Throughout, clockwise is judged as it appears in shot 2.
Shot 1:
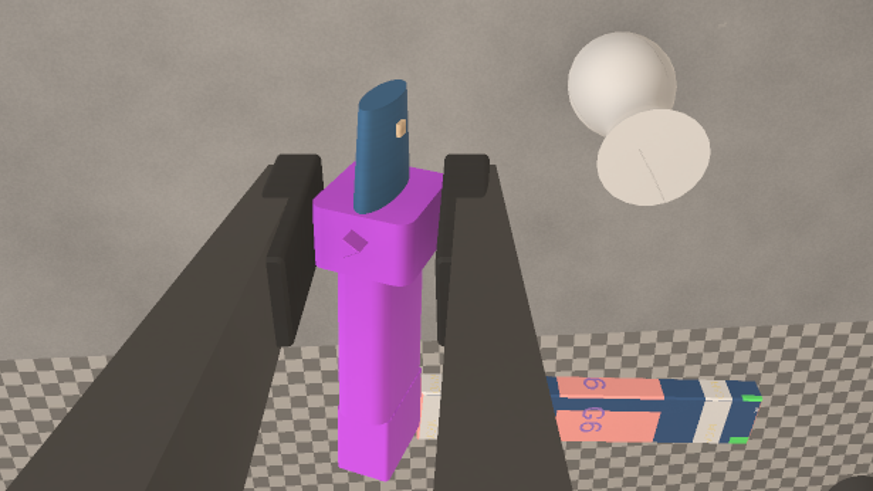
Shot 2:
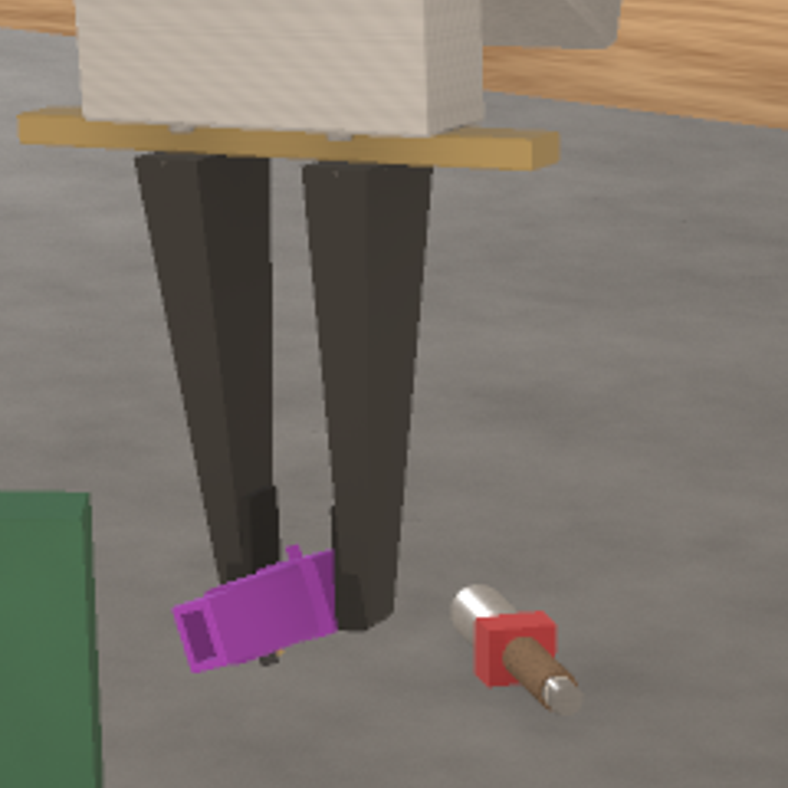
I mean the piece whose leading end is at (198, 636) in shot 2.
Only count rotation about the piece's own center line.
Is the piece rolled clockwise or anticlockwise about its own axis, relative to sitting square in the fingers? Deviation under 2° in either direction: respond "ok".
anticlockwise
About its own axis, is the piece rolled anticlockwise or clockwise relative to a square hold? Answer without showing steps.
anticlockwise
